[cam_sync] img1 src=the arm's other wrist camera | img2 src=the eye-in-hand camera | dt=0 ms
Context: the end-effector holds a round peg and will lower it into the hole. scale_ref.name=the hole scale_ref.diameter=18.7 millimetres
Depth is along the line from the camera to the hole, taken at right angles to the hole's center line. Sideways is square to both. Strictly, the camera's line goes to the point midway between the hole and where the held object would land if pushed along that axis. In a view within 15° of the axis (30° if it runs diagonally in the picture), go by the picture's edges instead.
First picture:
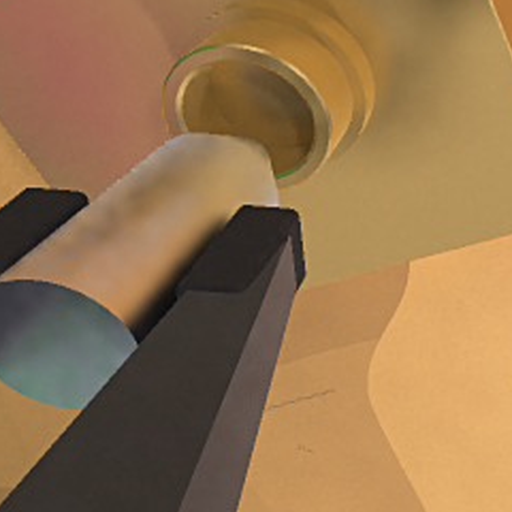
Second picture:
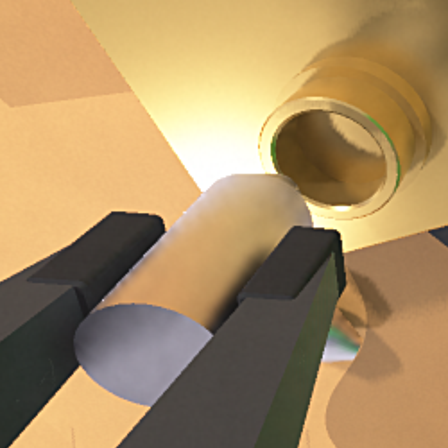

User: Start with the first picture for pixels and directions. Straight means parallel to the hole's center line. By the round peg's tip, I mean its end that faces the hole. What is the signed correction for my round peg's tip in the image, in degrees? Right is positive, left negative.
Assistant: -3°
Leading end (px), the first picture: (247, 156)
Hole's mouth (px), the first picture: (247, 122)
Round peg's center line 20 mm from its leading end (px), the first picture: (172, 231)
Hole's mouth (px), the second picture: (329, 162)
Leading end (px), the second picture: (279, 189)
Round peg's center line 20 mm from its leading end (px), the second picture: (230, 255)
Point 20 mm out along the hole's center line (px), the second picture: (284, 216)
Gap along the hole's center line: 11.2 mm
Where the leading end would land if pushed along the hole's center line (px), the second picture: (305, 161)
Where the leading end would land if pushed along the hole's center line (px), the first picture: (276, 123)

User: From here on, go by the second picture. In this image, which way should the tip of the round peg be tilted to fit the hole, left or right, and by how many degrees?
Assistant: Right, 3 degrees
